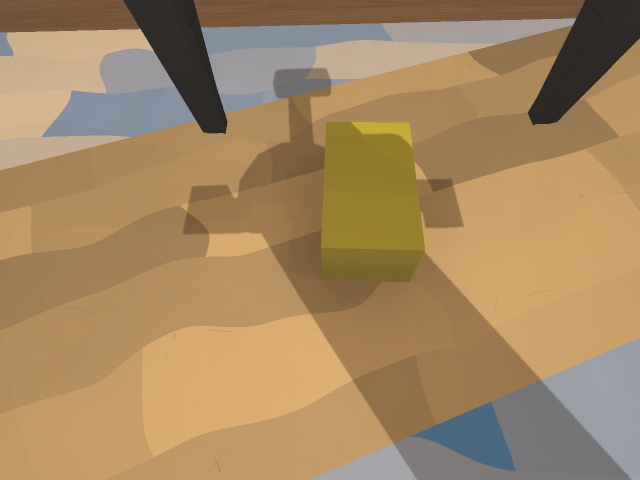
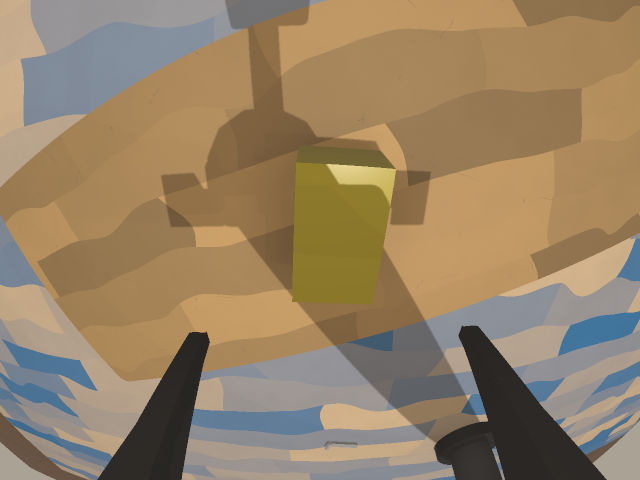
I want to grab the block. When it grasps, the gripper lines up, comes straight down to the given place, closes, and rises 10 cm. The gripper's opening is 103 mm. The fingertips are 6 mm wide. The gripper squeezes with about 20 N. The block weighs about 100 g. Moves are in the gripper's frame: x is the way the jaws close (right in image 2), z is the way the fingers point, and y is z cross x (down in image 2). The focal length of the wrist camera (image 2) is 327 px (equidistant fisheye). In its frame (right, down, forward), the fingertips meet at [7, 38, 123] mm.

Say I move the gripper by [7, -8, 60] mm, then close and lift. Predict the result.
It's held firmly, and lifts cleanly.

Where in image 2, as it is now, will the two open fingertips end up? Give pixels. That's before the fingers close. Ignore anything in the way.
[245, 245] and [435, 243]

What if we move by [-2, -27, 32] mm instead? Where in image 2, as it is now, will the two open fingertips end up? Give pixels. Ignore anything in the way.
[211, 239] and [445, 237]

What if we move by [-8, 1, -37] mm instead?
[165, 412] and [472, 406]

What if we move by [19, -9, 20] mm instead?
[258, 288] and [485, 282]

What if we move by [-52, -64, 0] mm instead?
[52, 192] and [345, 176]

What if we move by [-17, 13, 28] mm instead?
[194, 313] and [402, 313]

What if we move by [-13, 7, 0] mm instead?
[183, 346] and [428, 345]

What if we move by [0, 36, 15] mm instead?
[230, 366] and [431, 360]
